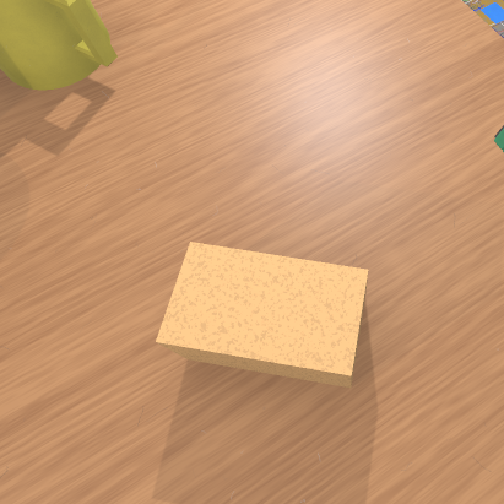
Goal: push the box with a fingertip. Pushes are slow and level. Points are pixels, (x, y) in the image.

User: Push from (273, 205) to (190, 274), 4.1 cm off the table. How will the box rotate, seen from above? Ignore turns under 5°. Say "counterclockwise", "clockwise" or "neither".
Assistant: counterclockwise
